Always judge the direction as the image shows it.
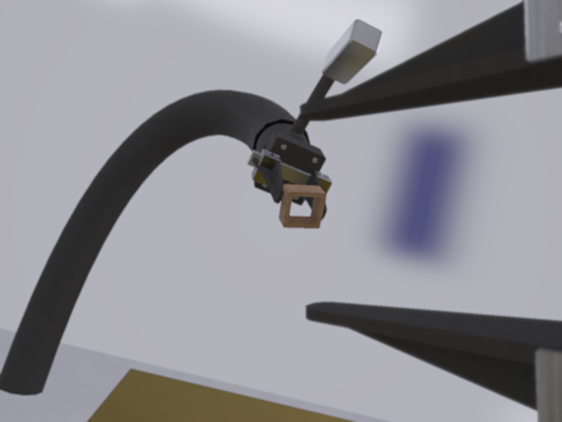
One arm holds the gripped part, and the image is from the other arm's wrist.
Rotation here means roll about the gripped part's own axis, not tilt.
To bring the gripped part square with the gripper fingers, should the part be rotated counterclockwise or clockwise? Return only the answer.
Clockwise
